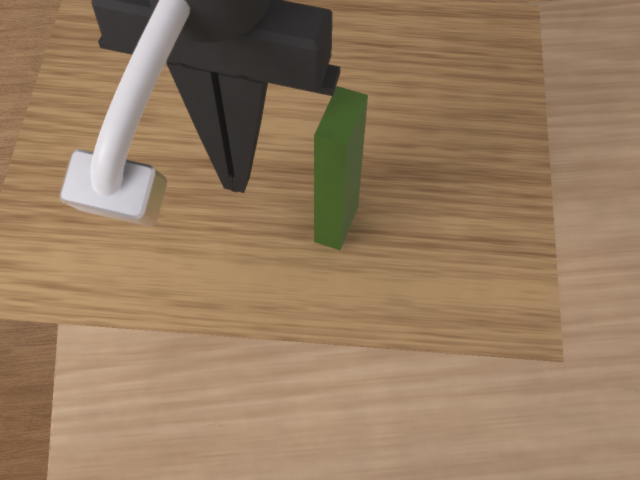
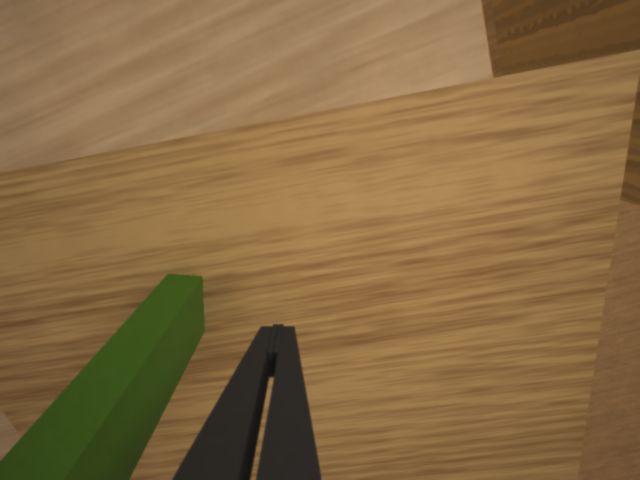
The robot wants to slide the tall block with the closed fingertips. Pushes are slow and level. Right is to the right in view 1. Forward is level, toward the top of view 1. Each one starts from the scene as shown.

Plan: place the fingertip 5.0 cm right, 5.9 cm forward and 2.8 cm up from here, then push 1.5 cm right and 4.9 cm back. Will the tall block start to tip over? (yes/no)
yes

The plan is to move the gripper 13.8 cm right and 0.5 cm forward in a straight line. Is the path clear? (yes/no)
no

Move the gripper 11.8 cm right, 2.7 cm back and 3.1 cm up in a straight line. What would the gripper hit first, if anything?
The tall block
